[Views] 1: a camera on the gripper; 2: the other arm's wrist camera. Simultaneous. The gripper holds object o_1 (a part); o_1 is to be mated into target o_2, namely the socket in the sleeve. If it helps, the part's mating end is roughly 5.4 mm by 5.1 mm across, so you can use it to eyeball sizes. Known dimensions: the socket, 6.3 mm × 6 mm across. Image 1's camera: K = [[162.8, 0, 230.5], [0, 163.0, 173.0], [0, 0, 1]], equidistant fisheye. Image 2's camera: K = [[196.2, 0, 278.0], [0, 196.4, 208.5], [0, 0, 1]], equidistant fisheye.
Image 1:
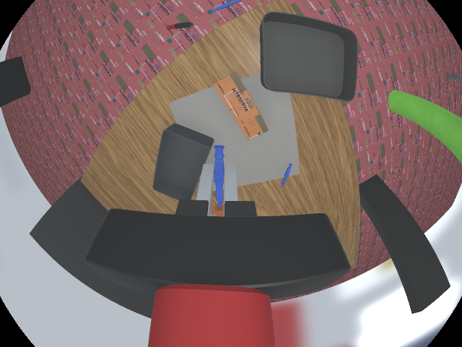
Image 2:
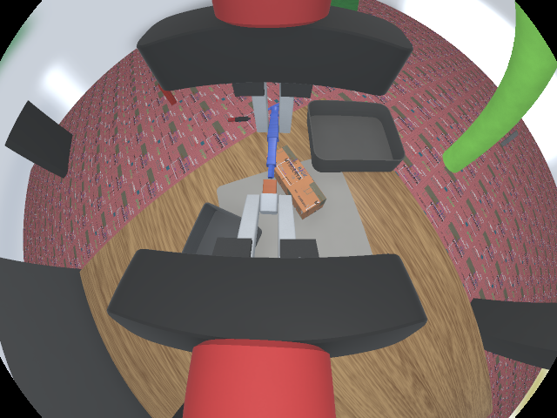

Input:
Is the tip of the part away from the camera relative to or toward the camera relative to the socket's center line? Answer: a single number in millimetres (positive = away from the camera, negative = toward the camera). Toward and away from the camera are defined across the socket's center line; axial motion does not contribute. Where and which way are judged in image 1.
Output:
0.0
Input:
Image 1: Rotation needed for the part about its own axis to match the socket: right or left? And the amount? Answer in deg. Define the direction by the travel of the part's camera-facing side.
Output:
Unclear from this view: somewhere between 43° left and 28° right. I'd look again from closer, or from another side.
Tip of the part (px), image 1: (219, 205)
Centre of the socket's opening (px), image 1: (219, 207)
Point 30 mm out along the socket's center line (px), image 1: (219, 188)
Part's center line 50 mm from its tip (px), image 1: (219, 170)
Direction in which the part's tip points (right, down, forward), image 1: [-0.04, 0.81, 0.58]
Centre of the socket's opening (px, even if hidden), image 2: (270, 181)
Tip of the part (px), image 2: (270, 177)
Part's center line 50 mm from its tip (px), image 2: (273, 129)
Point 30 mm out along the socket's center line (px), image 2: (272, 150)
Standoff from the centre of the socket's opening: 3.6 mm
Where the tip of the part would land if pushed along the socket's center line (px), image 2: (270, 181)
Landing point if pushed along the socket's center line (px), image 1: (219, 207)
